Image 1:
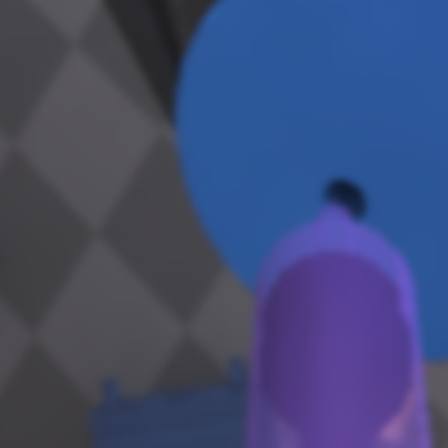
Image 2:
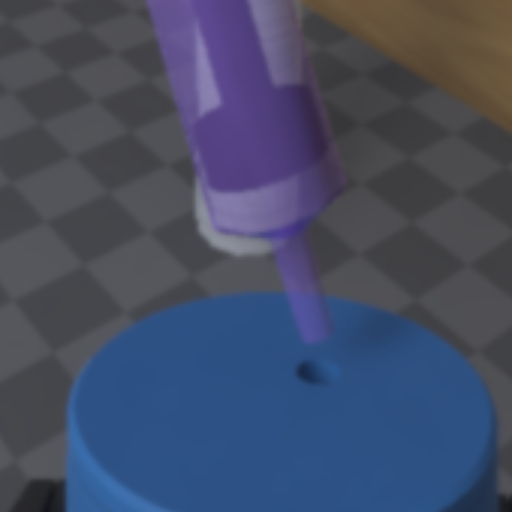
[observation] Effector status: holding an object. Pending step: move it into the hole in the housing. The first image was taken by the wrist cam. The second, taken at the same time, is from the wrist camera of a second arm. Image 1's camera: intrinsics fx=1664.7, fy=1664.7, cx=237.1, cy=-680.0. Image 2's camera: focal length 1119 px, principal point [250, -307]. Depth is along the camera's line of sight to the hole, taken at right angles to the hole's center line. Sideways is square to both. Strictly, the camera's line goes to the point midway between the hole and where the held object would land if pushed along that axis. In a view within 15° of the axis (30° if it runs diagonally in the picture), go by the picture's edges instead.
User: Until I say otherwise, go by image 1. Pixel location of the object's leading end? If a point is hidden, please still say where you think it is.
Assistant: [333, 221]
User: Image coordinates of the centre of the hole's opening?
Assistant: [344, 201]
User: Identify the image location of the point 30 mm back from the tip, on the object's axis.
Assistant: [337, 416]
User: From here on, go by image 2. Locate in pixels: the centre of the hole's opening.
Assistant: [318, 371]
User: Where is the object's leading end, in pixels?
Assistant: [318, 333]
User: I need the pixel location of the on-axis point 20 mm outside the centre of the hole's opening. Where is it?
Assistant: [319, 172]
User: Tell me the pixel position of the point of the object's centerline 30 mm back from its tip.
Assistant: [233, 46]
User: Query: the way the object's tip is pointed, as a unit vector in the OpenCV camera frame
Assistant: [0.29, 0.95, -0.10]
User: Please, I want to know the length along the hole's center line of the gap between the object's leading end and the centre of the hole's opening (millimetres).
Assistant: 3.8 mm
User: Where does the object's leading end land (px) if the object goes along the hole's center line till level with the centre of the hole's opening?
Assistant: [317, 372]
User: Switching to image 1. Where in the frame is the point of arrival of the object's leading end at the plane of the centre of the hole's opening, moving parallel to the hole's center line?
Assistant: [344, 200]
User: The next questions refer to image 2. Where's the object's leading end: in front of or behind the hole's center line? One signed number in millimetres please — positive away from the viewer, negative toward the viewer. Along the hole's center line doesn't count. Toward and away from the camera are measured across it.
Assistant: -0.1
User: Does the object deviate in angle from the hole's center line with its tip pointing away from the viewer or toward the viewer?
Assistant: Toward
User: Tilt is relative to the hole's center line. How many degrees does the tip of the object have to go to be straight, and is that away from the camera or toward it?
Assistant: 2°, away from the camera
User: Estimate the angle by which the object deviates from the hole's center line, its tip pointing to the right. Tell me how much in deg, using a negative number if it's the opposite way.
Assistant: 18
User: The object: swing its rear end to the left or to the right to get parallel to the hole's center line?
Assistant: Right
